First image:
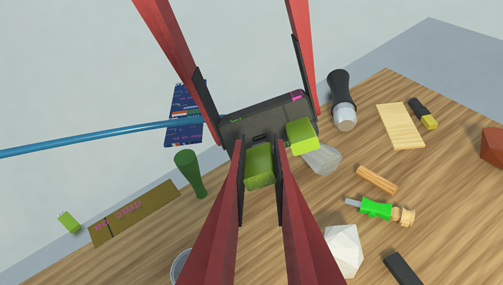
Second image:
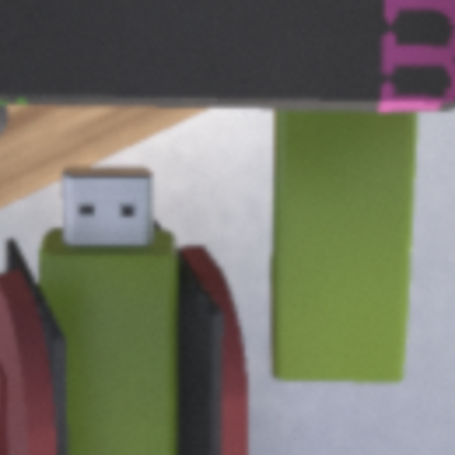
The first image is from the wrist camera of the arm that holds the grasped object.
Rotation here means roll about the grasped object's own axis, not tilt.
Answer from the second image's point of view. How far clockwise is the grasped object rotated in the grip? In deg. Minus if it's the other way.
19.6

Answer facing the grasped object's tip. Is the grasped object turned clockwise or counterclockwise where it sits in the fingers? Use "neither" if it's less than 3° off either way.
clockwise
